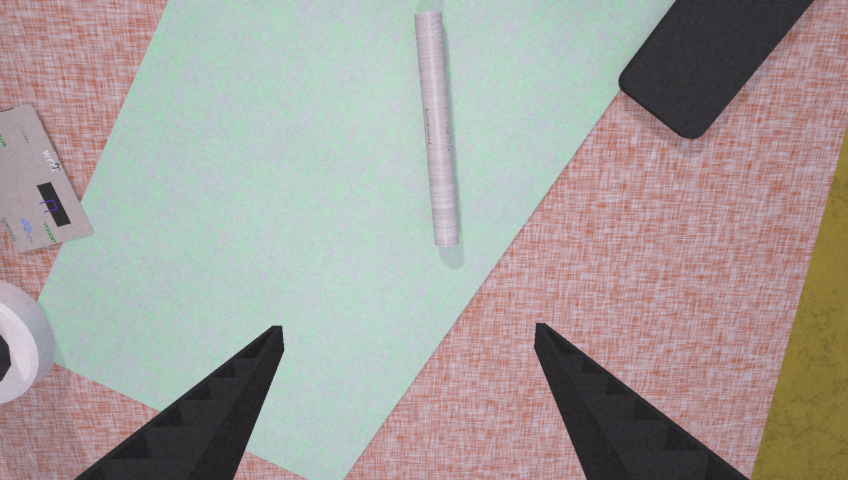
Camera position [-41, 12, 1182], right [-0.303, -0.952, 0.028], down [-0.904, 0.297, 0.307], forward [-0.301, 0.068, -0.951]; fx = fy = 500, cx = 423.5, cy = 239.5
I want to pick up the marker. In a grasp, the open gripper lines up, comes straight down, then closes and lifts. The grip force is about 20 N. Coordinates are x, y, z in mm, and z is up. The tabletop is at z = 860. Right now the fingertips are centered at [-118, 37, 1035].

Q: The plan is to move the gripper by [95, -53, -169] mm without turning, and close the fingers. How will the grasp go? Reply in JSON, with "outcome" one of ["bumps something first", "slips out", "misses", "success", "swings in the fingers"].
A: {"outcome": "success"}
